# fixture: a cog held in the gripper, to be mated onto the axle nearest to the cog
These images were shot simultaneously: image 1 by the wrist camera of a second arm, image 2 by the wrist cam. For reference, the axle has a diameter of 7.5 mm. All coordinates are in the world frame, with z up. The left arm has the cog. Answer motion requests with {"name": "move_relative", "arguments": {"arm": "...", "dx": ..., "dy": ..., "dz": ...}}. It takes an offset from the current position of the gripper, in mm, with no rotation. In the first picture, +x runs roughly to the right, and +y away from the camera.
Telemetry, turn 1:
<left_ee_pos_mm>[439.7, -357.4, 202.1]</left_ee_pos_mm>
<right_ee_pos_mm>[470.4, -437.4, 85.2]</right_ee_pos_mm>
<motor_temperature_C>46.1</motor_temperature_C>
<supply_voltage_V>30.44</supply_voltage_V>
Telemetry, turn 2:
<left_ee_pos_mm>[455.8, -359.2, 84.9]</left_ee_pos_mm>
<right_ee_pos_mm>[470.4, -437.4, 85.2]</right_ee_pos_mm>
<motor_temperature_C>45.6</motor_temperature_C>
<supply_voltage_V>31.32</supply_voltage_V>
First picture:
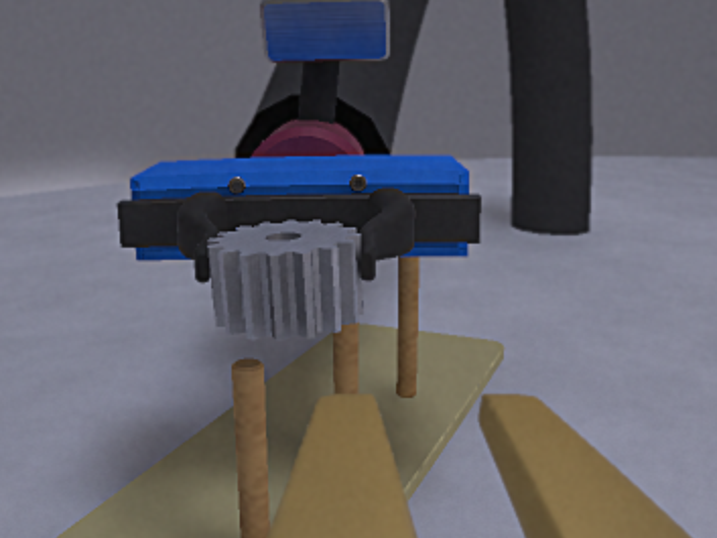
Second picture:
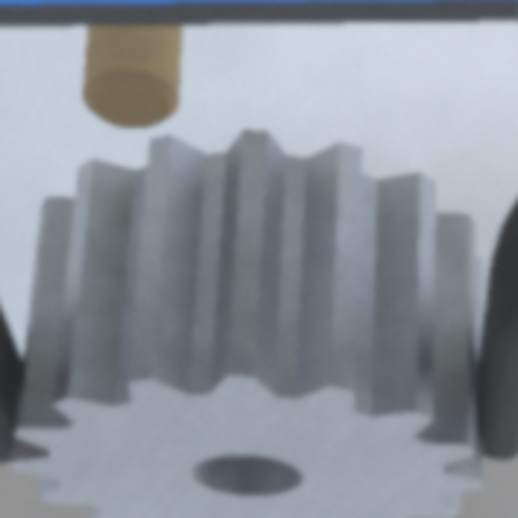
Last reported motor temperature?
45.6 C

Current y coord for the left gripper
-359.2

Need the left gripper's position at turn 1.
[439.7, -357.4, 202.1]
